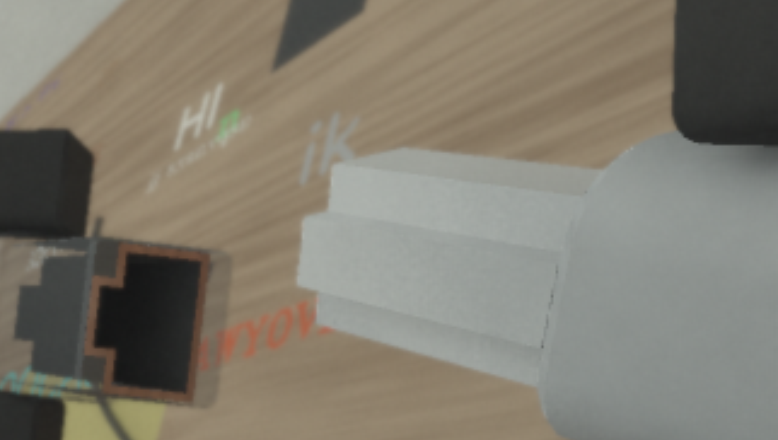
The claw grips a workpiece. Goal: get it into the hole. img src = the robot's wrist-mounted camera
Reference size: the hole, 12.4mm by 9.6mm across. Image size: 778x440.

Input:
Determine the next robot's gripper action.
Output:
Swing the workpiece's back end 15° toward the top of the picture and 15° to the near side, pivoting on its tip. Twist it 17° clockwise, as seen from its back end. Shift the workpiece 6.8 mm toward the bottom of the picture and 0.8 mm to the near side. Then push it straight in.
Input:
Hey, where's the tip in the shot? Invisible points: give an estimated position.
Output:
x=355, y=236
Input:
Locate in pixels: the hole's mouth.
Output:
x=156, y=323
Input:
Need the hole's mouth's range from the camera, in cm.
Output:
10.4 cm
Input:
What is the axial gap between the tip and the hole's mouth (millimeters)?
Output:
21.3
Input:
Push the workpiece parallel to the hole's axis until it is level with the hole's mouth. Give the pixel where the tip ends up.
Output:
x=164, y=248
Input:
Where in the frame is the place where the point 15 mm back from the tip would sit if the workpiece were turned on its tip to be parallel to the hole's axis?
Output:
x=578, y=221
